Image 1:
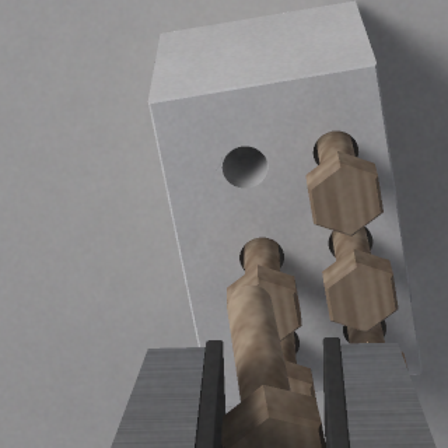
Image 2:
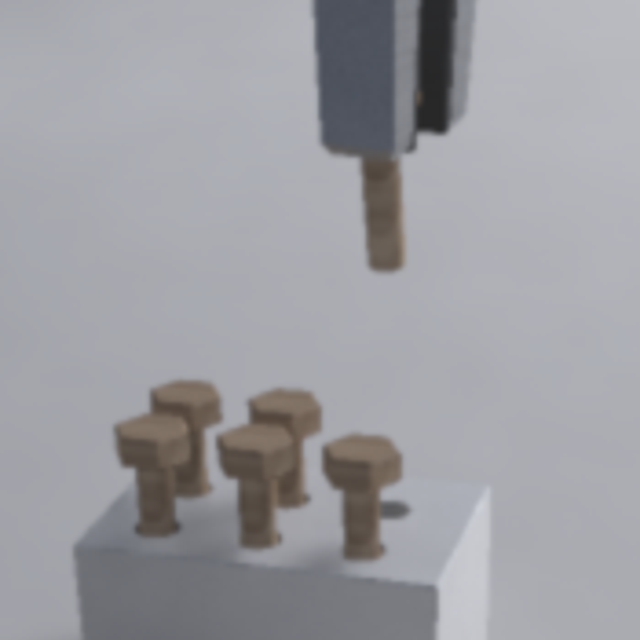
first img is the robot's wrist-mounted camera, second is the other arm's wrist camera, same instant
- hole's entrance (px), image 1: (245, 167)
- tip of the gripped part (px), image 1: (249, 303)
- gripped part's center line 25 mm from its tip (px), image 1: (272, 434)
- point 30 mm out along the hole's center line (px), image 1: (247, 262)
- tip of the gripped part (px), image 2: (387, 266)
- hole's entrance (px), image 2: (387, 510)
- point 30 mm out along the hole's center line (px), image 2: (386, 332)
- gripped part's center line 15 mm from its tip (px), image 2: (380, 168)
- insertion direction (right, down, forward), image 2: [0.02, 0.87, 0.49]
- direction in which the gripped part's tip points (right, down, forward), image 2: [0.09, 0.83, 0.55]
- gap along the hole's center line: 40.4 mm
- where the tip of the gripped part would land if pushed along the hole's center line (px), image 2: (388, 510)
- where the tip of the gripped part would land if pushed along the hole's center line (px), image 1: (245, 166)
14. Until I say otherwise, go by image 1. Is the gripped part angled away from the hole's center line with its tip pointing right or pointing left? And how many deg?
left, 5 deg
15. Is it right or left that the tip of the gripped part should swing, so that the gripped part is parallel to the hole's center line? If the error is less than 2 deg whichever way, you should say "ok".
right
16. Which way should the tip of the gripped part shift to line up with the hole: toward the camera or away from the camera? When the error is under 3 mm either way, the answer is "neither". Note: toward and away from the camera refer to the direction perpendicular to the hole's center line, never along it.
neither
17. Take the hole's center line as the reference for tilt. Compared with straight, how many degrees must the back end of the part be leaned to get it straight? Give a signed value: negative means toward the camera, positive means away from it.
-2°
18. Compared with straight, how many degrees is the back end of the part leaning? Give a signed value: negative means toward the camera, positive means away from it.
+2°
